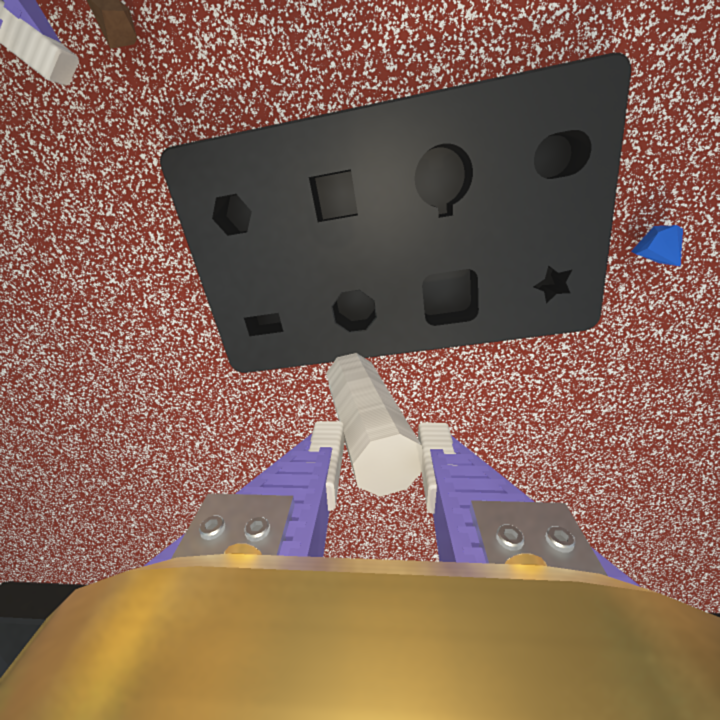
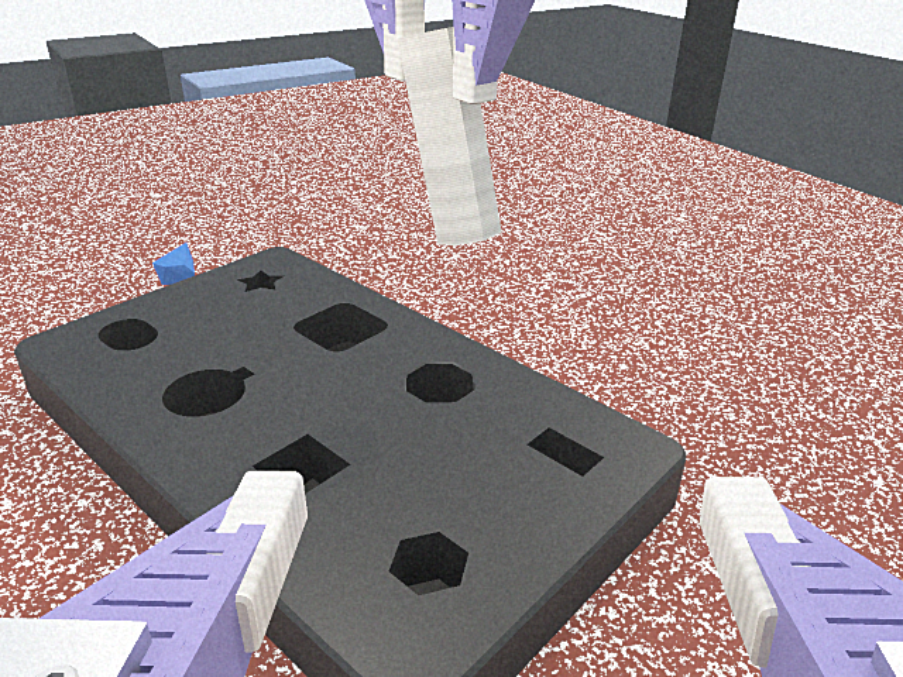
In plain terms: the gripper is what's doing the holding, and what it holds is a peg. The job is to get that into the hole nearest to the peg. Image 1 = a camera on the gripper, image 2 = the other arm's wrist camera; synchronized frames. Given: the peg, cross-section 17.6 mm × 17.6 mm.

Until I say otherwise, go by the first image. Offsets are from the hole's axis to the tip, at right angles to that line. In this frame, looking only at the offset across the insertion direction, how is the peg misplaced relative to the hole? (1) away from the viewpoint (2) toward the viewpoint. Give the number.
1

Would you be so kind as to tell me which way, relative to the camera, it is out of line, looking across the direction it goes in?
Away from the camera

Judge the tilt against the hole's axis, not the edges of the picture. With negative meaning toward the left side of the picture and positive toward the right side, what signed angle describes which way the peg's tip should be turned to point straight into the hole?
+14°

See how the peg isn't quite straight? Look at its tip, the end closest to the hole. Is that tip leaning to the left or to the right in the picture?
Left

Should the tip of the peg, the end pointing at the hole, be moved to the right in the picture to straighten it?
Yes

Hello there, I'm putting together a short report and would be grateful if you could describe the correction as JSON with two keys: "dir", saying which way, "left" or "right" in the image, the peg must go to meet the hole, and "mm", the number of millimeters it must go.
{"dir": "left", "mm": 3.4}

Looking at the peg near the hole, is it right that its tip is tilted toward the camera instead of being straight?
No

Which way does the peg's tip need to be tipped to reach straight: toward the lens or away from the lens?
Toward the lens, by 5°.

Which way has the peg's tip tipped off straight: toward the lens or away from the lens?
Away from the lens, by 5°.
